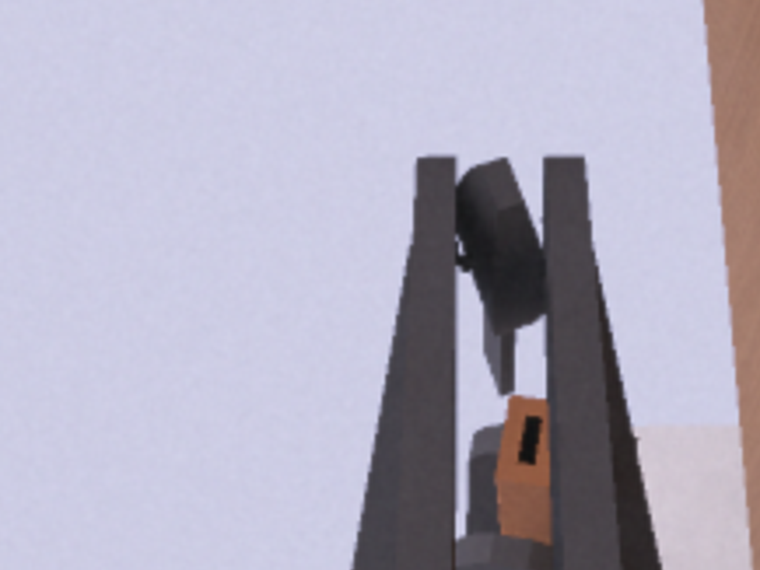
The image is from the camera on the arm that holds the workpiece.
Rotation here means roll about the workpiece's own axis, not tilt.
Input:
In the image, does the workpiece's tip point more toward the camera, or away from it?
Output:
Away
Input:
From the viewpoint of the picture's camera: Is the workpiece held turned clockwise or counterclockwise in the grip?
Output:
Counterclockwise
